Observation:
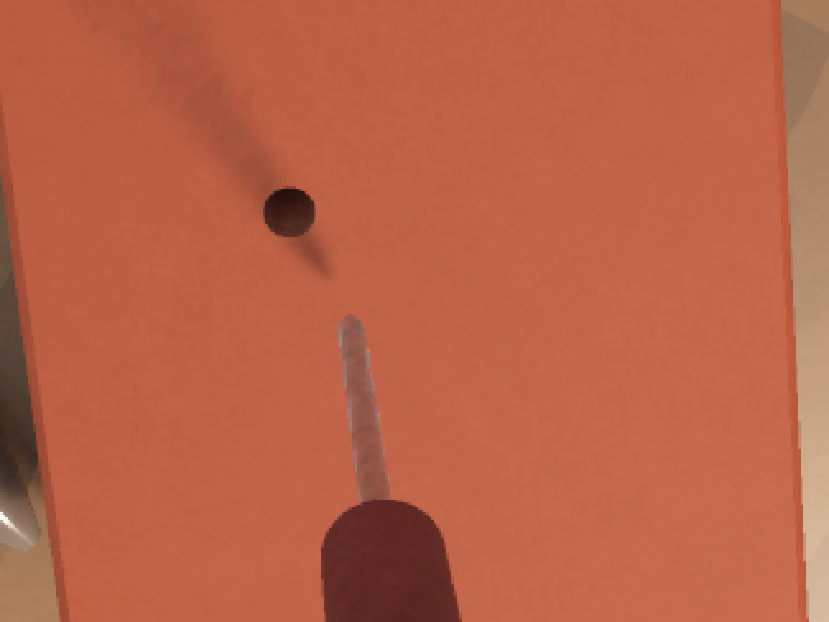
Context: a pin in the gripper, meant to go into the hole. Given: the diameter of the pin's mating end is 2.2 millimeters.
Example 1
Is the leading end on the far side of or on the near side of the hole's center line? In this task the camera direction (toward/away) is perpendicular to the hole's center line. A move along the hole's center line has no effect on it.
Far side
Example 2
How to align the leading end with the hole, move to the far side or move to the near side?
Near side
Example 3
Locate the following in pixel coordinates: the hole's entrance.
[289, 212]
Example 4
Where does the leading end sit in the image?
[349, 315]
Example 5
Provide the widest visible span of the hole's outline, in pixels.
53 px
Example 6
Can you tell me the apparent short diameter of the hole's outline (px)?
50 px
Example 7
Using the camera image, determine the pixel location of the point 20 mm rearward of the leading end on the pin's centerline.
[363, 413]
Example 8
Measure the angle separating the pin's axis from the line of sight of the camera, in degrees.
21°
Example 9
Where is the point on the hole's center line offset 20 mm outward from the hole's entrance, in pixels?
[295, 295]
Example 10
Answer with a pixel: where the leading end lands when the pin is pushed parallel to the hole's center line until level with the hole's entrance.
[347, 303]
